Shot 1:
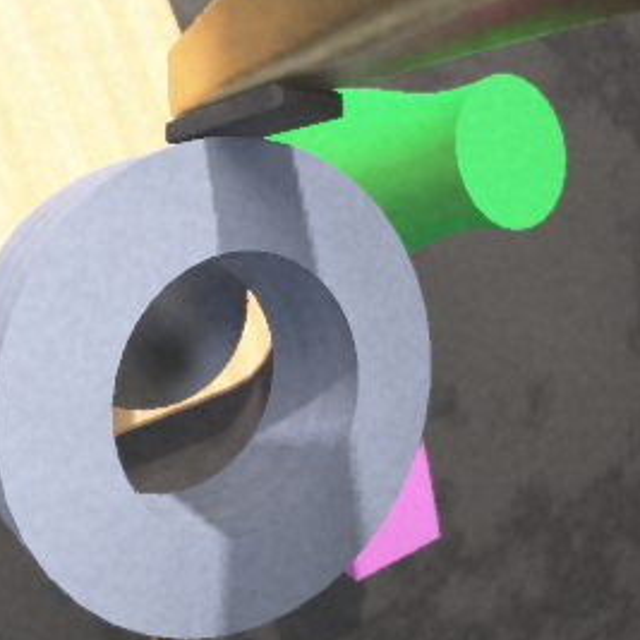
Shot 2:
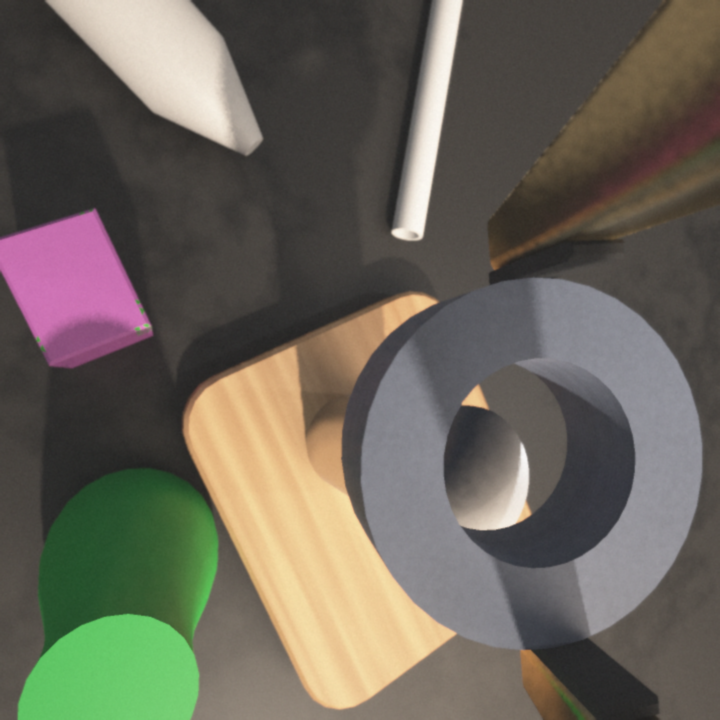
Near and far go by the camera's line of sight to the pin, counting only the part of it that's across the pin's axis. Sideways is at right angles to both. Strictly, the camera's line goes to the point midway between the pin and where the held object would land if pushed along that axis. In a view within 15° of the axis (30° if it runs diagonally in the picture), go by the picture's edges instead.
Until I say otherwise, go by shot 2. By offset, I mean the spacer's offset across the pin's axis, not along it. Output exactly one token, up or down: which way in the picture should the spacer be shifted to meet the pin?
down

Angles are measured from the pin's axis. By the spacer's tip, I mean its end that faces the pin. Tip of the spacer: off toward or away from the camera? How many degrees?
Away, 9°

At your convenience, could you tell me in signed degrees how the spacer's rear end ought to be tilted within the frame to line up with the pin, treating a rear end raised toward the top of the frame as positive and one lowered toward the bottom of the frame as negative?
+4°

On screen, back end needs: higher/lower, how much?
Higher, 4°

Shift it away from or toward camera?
Away
